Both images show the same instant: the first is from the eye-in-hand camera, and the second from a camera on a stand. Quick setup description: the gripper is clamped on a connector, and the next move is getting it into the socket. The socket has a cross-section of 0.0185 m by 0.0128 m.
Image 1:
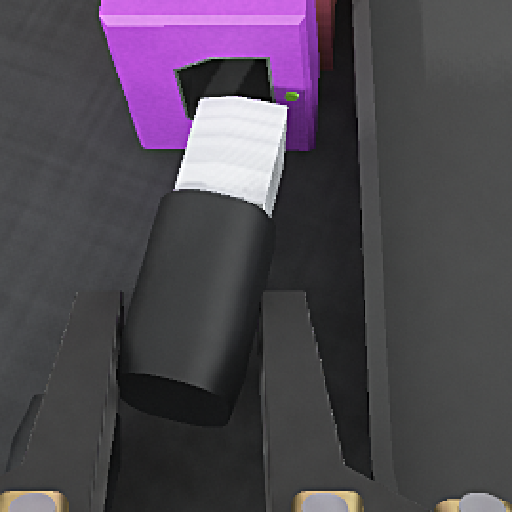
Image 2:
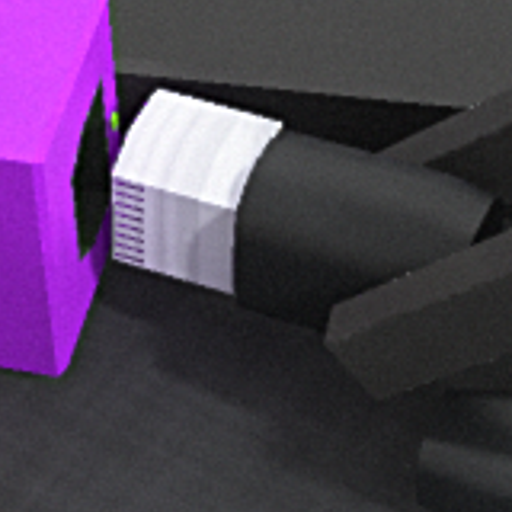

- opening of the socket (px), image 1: (227, 94)
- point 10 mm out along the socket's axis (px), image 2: (178, 191)
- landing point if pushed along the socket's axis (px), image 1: (245, 103)
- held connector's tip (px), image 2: (134, 182)
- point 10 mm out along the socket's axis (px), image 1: (222, 156)
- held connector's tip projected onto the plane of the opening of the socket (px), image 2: (98, 177)
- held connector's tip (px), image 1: (243, 128)

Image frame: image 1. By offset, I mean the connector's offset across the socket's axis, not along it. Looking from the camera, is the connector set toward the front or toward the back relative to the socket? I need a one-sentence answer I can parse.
It is set toward the back.

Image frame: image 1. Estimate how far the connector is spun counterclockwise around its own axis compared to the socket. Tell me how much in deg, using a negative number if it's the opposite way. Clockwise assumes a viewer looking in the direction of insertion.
-6

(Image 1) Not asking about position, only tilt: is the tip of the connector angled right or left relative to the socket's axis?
right

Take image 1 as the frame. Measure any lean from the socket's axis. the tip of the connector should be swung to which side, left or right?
left
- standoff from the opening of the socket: 0.42 cm
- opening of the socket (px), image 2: (91, 178)
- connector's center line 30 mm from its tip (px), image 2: (387, 255)
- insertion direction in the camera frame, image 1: [0.07, -0.86, 0.51]
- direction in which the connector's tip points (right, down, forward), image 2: [-0.88, -0.28, 0.40]
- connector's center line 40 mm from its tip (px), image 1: (173, 399)

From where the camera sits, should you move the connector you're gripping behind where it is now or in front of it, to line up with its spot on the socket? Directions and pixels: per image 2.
In front

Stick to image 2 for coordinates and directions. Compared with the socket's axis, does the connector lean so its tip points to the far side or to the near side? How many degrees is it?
far side, 6°

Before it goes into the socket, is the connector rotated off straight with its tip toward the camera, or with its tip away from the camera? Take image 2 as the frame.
It's rotated with its tip away from the camera.
